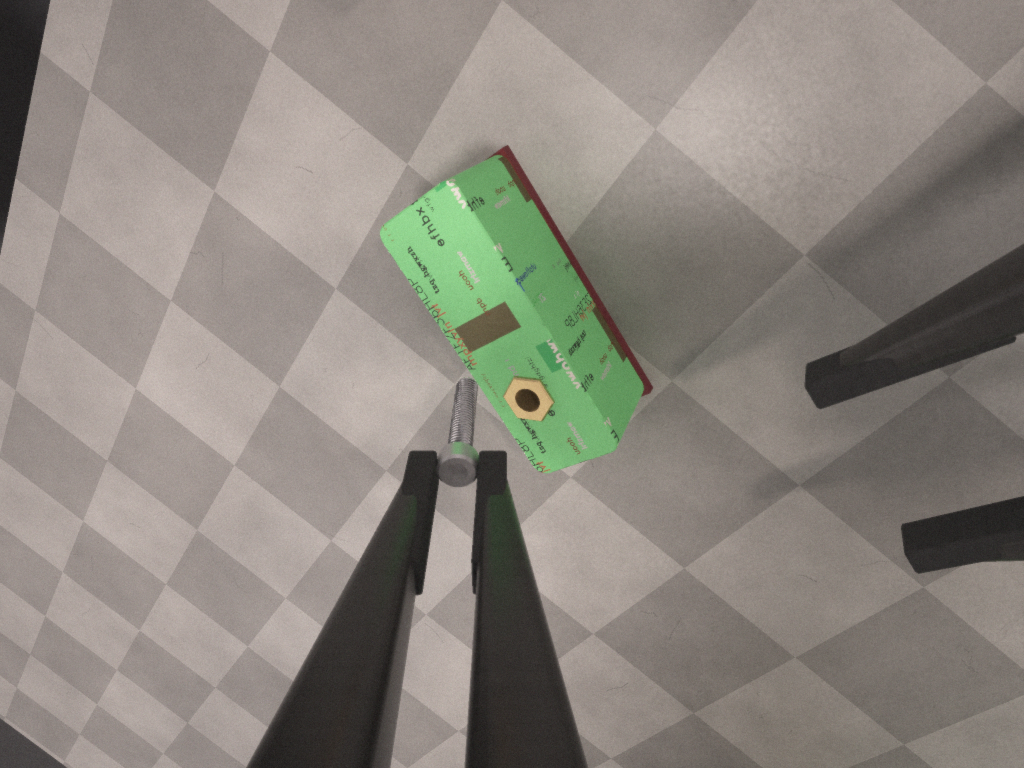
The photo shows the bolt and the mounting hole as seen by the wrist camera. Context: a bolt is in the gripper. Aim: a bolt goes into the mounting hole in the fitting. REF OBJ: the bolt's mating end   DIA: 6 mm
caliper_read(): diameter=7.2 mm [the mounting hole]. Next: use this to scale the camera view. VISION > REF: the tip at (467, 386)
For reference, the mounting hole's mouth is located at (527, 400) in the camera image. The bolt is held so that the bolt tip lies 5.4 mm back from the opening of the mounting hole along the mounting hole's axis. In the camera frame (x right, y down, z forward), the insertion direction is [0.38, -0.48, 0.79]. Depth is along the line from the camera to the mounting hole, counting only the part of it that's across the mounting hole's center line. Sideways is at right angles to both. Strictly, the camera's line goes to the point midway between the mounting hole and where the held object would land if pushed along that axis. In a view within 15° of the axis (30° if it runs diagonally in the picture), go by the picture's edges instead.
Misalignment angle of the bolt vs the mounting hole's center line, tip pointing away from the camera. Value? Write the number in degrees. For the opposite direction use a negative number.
13
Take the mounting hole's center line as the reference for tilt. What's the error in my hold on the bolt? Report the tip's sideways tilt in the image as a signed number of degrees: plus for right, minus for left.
-18°
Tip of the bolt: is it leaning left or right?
Left.
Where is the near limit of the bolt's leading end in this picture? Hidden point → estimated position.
(472, 378)
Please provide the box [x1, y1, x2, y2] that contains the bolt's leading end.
[456, 376, 477, 395]
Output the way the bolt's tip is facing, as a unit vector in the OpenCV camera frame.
[0.00, -0.51, 0.86]
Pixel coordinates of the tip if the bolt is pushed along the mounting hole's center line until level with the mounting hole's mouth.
(475, 376)
